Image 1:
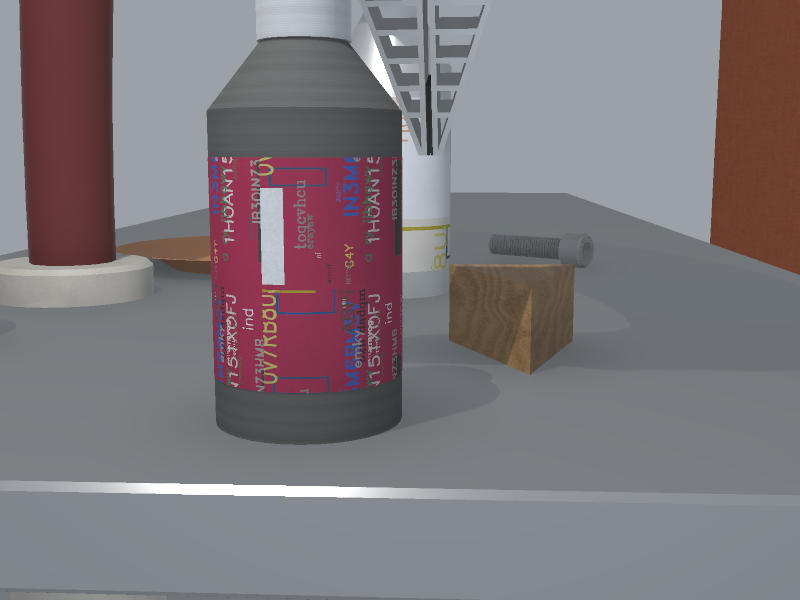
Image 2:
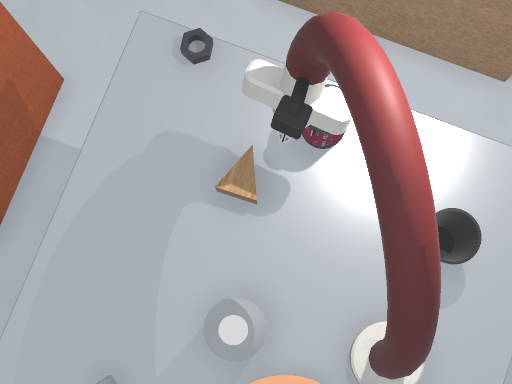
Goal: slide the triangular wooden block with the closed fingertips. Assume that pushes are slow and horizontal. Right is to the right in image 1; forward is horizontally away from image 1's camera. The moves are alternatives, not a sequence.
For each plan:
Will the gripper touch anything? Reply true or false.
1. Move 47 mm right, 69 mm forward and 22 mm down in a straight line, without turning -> false
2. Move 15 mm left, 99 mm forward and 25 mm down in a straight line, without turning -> false
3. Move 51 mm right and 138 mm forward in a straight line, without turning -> false
